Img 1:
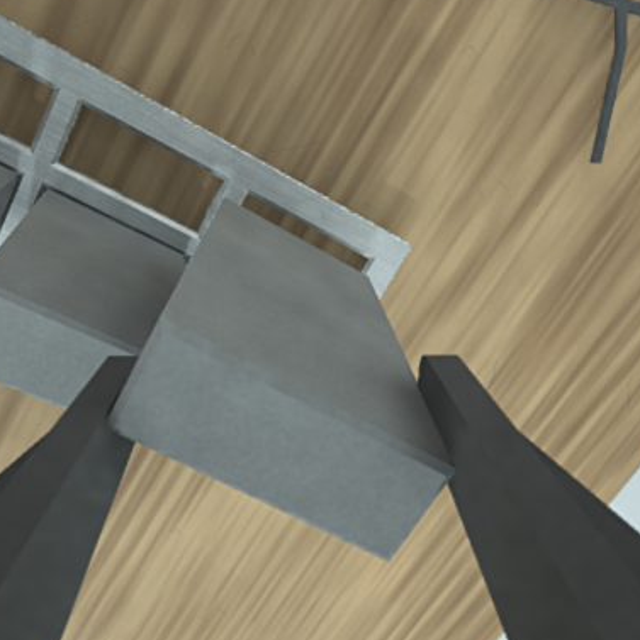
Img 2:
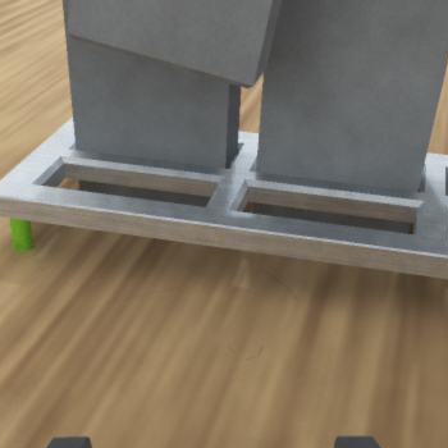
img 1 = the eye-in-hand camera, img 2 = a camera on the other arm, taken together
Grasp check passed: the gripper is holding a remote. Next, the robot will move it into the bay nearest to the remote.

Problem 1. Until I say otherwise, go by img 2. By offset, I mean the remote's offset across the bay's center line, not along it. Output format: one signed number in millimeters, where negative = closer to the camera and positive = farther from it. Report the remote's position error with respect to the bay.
-2.4
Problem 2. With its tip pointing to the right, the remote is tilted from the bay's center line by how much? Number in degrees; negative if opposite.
-9
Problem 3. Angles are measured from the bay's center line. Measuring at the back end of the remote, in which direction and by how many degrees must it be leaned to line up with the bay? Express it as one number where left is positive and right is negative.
+9°
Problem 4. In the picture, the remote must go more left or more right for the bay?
More left
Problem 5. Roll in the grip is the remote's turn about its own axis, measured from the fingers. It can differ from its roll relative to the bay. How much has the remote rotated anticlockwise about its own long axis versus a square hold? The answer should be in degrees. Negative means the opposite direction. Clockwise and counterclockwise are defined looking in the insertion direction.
-29
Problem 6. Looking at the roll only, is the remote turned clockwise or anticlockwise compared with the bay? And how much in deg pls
0 degrees
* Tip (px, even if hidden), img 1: [282, 264]
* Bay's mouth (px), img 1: [296, 253]
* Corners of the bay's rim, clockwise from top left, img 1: [247, 193], [370, 259], [341, 307], [220, 246]
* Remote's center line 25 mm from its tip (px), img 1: [282, 289]
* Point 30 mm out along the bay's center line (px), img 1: [318, 281]
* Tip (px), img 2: [169, 57]
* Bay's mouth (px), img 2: [130, 180]
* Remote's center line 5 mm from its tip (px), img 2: [172, 31]
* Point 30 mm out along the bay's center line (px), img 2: [124, 43]
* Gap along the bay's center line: 28.1 mm
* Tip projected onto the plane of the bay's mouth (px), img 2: [169, 184]
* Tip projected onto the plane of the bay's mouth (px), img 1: [266, 239]
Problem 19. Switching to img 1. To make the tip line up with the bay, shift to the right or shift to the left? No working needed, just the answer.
Right
